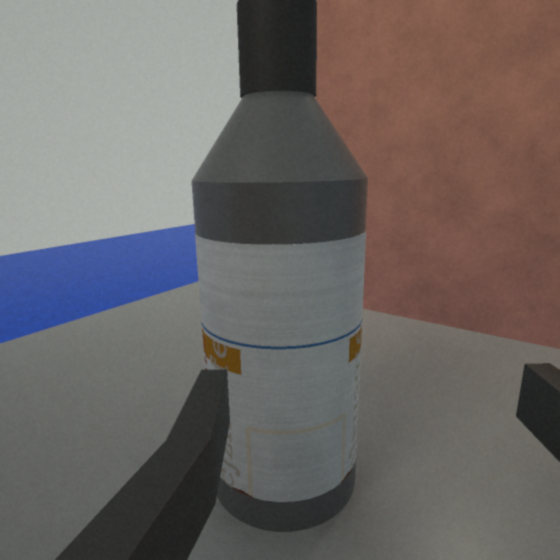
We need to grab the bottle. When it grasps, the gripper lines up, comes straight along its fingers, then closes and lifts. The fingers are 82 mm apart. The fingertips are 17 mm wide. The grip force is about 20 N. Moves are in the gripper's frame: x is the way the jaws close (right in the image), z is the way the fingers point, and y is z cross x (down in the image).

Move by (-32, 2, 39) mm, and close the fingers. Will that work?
No.

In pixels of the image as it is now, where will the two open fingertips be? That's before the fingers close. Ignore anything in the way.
(155, 346) and (374, 342)

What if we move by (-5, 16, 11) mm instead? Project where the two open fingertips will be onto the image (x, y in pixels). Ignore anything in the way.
(219, 421) and (477, 416)

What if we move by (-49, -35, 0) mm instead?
(29, 278) and (349, 272)

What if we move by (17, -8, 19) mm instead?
(286, 340) and (540, 336)
